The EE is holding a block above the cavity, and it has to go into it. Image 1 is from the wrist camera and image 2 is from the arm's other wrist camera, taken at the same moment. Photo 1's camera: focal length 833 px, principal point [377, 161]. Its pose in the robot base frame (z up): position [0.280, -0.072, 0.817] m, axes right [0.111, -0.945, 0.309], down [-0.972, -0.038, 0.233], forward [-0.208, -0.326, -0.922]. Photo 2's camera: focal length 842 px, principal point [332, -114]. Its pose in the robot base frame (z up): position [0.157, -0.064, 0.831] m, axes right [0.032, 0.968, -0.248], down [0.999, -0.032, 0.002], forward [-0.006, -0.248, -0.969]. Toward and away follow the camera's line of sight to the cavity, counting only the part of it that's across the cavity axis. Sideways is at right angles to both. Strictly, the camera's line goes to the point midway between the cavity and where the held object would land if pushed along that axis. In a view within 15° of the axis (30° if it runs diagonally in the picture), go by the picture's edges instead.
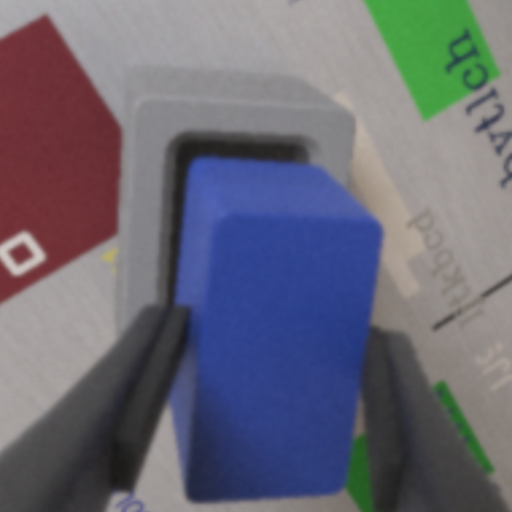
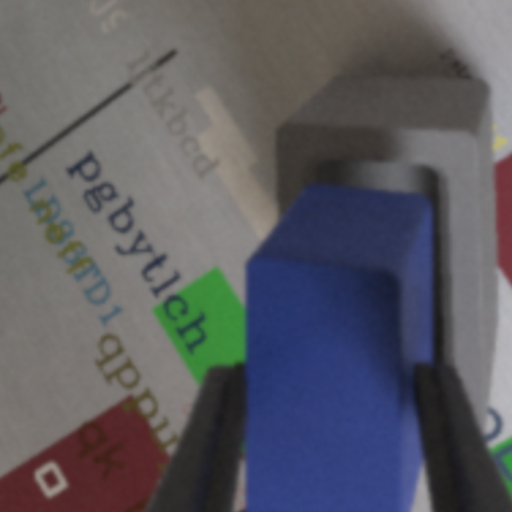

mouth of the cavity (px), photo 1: [238, 260]
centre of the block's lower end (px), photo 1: [247, 281]
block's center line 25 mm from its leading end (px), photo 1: [277, 348]
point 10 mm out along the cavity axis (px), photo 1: [247, 280]
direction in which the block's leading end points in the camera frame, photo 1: [-0.31, -0.23, 0.92]
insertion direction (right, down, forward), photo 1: [-0.31, -0.23, 0.92]
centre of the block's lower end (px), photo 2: [365, 305]
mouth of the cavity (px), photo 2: [376, 278]
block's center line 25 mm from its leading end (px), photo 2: [329, 389]
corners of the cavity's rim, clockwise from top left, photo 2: [312, 162], [436, 168], [444, 399], [319, 384]
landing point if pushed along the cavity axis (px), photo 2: [377, 278]
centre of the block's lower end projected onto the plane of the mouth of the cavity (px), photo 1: [237, 260]
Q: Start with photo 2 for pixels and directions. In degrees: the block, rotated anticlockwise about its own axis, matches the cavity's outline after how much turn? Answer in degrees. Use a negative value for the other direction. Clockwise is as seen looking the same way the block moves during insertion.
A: +2
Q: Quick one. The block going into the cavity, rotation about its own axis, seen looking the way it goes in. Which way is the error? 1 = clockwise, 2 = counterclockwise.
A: 1
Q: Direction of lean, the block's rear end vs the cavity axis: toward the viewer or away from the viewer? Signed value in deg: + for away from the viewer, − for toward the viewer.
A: 0
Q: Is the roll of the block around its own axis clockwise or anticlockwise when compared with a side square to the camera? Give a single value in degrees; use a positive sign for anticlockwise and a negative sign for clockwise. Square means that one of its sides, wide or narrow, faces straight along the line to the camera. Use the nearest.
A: +23
